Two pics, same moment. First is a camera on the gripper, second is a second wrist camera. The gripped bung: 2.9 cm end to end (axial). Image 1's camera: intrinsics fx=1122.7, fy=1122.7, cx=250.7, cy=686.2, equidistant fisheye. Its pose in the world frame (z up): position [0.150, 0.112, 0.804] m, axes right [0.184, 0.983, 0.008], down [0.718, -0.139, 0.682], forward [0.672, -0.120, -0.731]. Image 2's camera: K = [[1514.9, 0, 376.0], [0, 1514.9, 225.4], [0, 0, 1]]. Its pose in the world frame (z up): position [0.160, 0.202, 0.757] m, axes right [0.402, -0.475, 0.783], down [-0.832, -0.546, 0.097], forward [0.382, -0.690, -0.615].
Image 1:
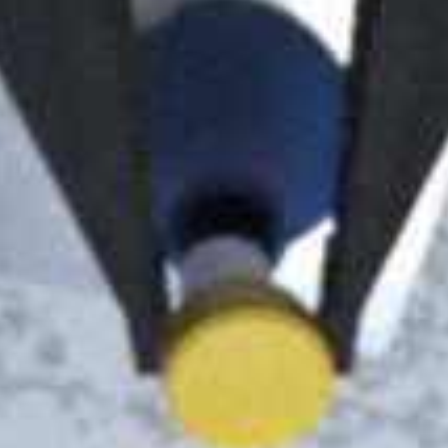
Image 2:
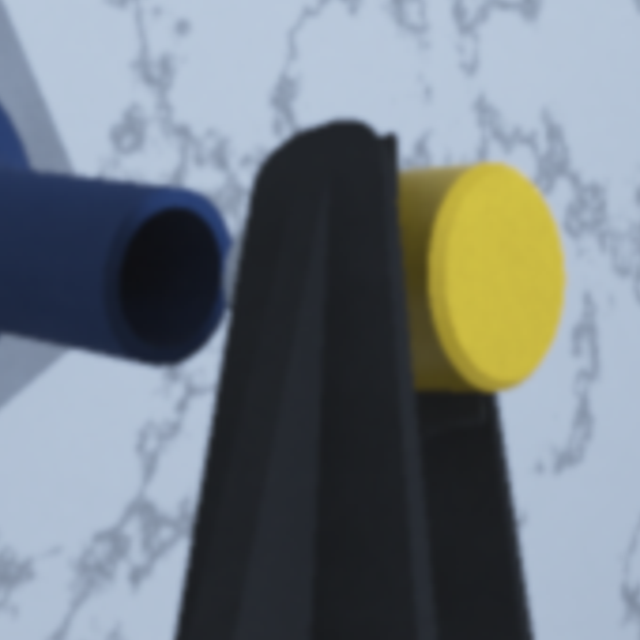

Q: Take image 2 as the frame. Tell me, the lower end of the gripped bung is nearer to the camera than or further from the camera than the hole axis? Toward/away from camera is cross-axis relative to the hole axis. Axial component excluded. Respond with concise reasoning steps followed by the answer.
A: Image 2: tip at (271, 281), hole at (172, 277)
Image 1: tip at (224, 280), hole at (226, 238)
Let g be the gap along the axis, d the offset away from image 2's camera, and s the offset downward in image 2
s ≈ -1.2 mm
In image 2 it looks 9.8 mm out along the axis: 0.7 g + 0.71 d = 9.8
In image 1 it looks -0.1 mm across the axis (right is positive): -0.79 d - 0.62 s = -0.1
Solving: g = 12.9 mm, d = 1.1 mm
Answer: further
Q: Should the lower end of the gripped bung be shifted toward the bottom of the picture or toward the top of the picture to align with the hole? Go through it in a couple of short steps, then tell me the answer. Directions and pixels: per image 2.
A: Tip at (271, 281), hole at (172, 277)
Gap along the axis ≈ 12.8 mm
Pushed straight in, it lands at (181, 267)
Its miss has a component of 11.9 px toward the top of the picture
Scale that way ≈ 9.51 px/mm
Offset = 11.9 / 9.51 = 1.3 mm
Answer: down
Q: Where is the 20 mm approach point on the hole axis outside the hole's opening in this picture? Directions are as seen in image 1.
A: (224, 288)
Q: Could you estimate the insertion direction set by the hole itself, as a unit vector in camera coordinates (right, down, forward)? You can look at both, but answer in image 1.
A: [-0.01, -0.68, 0.73]
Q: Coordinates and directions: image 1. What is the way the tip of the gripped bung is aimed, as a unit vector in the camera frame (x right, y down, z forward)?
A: [-0.12, -0.73, 0.67]
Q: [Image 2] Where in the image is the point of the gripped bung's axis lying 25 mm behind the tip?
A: (472, 277)
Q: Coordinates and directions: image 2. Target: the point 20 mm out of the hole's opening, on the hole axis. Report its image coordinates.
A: (316, 301)
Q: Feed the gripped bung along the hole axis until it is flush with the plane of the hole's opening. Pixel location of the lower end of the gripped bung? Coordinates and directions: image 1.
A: (225, 248)
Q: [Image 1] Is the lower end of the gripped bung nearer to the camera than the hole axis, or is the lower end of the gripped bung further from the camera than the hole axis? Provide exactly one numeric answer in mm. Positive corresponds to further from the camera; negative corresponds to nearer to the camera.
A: 1.7
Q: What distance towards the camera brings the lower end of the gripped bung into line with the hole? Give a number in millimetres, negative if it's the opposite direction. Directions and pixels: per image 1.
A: 1.7
